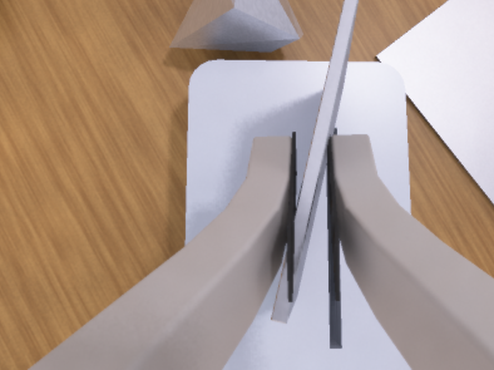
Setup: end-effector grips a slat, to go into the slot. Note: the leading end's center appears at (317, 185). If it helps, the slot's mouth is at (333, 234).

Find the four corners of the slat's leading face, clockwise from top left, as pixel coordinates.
(335, 83), (344, 85), (297, 296), (287, 294)
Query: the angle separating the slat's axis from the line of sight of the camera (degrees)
6°
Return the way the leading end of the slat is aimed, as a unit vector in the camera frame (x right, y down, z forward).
[-0.02, 0.27, 0.96]
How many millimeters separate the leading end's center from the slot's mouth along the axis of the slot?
Unclear when looking along the axis: probably 0 to 17 mm. A look from the side would settle it.
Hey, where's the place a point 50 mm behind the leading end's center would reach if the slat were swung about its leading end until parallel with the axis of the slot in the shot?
(355, 175)
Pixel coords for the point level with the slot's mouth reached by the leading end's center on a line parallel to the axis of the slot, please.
(315, 185)
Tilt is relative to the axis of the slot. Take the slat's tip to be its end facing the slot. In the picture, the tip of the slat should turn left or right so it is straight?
left
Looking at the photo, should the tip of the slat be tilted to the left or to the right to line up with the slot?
To the left.
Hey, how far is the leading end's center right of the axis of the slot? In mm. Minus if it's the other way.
-4.8
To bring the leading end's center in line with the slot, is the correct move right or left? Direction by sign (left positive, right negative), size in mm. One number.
-4.8
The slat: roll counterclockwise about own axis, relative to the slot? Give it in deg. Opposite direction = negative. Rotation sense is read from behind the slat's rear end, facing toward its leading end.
-14
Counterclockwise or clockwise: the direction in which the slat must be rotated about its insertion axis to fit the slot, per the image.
counterclockwise
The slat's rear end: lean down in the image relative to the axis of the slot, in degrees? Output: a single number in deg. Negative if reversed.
-3
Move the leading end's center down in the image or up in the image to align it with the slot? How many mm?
Down, 12.5 mm
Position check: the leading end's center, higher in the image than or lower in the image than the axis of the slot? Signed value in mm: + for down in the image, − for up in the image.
-12.5
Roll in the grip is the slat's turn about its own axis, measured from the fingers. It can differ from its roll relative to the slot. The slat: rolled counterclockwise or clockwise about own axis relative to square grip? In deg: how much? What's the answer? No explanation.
Clockwise, 14°
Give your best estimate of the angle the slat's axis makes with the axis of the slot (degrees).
9°
